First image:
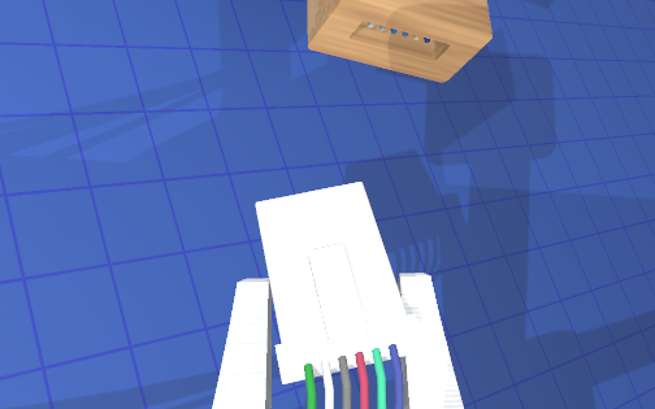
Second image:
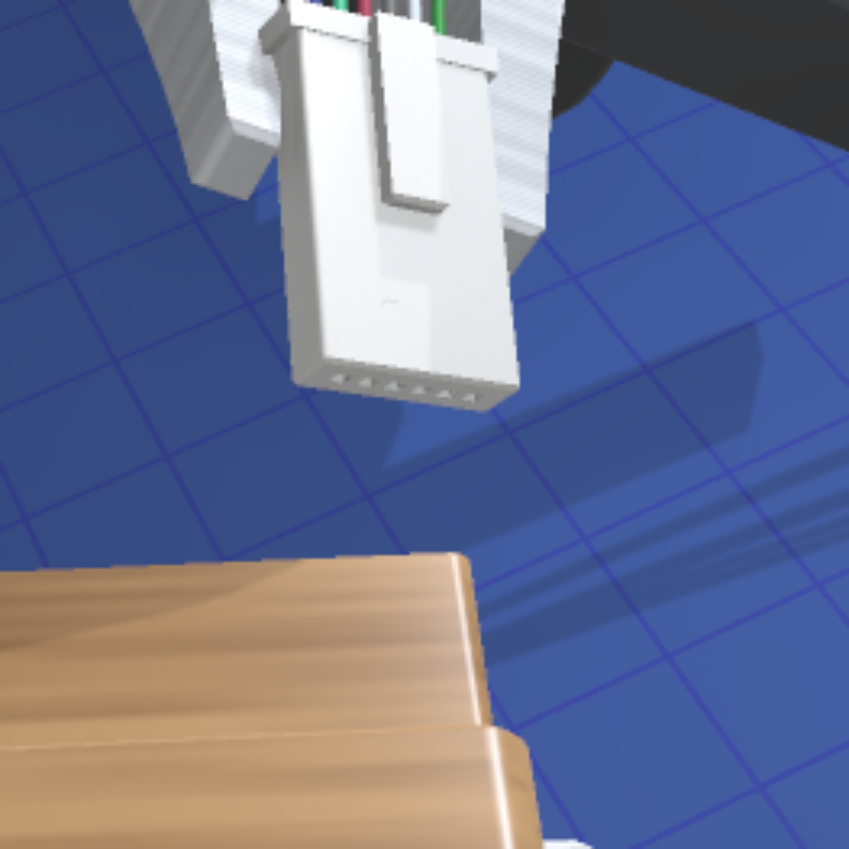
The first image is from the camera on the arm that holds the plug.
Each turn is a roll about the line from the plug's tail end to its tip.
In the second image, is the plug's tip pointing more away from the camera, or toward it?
toward

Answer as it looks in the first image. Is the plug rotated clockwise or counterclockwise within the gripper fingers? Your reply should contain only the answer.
counterclockwise

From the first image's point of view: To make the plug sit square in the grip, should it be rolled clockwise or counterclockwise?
clockwise
